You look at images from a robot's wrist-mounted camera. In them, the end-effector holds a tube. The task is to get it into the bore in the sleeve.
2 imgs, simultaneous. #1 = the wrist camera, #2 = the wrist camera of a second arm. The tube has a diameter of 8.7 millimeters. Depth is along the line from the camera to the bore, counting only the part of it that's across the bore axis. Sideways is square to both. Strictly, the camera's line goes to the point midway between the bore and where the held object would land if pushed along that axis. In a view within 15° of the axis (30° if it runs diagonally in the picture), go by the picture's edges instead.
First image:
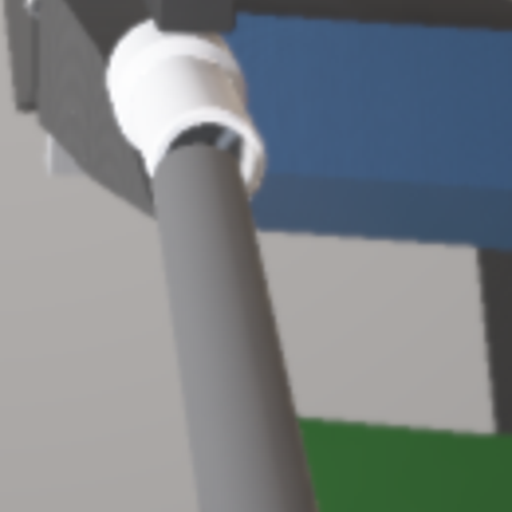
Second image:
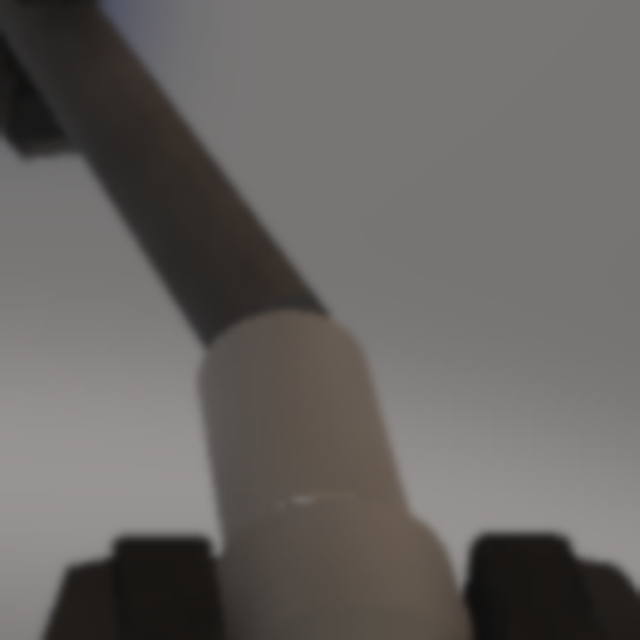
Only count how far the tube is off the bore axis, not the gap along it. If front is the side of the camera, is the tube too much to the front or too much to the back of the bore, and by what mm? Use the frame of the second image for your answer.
Too much to the back, 1.9 mm.

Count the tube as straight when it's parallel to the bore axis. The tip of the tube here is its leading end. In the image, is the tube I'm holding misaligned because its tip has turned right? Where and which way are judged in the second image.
Yes

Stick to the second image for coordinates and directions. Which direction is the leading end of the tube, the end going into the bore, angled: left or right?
right
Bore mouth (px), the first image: (208, 165)
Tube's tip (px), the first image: (197, 178)
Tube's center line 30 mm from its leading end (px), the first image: (250, 470)
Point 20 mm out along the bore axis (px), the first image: (252, 271)
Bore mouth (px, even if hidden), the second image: (281, 374)
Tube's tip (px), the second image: (278, 348)
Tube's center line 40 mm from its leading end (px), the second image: (59, 30)
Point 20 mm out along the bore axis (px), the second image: (237, 171)
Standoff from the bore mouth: 4.1 mm
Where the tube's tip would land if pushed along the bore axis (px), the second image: (288, 395)
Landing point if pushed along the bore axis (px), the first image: (189, 159)

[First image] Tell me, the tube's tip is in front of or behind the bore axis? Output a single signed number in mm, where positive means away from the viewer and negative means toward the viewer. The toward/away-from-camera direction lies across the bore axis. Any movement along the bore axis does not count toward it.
-1.2
